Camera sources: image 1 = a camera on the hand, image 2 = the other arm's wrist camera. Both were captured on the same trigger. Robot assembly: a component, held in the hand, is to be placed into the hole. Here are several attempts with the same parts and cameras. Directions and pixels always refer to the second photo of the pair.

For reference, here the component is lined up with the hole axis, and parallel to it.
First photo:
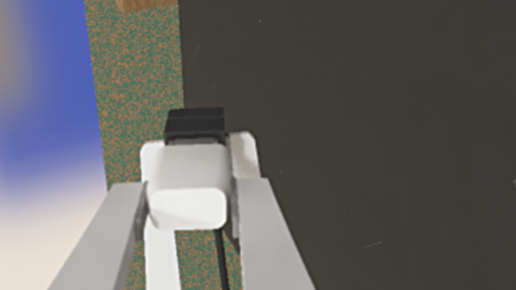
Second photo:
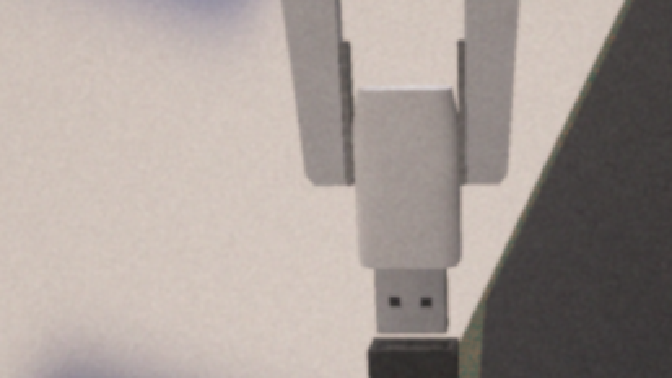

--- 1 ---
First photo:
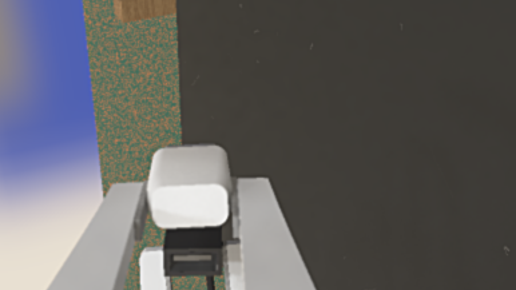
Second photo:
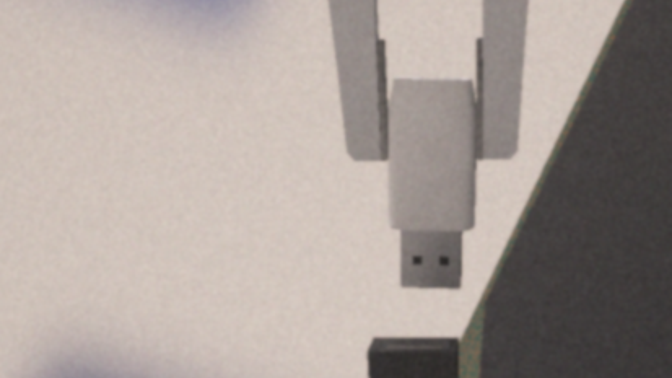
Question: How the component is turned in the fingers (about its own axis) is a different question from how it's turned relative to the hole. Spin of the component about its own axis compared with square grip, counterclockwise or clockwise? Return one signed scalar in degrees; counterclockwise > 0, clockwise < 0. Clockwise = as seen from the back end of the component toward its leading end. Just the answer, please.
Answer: 0.0

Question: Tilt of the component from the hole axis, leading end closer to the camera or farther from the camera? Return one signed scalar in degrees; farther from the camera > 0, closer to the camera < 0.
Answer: -2.2

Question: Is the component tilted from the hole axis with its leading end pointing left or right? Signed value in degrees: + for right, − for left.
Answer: -2.0

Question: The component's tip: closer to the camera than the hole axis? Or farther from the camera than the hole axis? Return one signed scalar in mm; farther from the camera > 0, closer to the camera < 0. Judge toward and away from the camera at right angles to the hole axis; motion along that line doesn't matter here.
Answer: 29.6

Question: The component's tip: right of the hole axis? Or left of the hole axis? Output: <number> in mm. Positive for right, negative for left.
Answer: 3.6
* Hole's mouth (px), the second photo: (413, 344)
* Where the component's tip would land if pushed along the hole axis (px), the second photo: (431, 295)
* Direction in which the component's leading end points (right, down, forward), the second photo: [-0.01, 0.96, 0.28]

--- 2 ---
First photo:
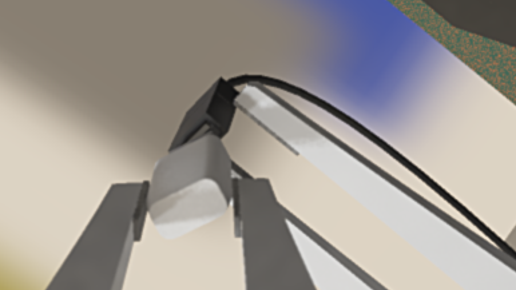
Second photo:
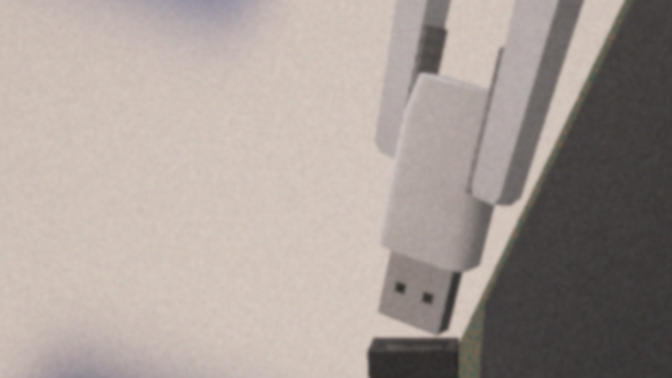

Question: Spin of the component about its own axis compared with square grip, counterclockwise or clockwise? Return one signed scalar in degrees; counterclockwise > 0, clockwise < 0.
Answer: 25.2

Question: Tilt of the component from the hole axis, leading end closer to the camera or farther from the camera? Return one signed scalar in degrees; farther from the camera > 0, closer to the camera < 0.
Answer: 1.8

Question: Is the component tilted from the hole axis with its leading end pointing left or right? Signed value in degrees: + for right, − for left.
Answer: -14.0

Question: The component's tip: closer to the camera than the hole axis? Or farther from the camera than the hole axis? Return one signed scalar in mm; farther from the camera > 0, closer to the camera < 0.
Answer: 0.1

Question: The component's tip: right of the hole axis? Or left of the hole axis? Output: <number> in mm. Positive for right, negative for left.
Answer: 0.0
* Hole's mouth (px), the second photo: (413, 344)
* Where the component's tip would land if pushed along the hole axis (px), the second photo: (413, 344)
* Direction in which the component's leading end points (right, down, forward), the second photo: [-0.22, 0.92, 0.33]
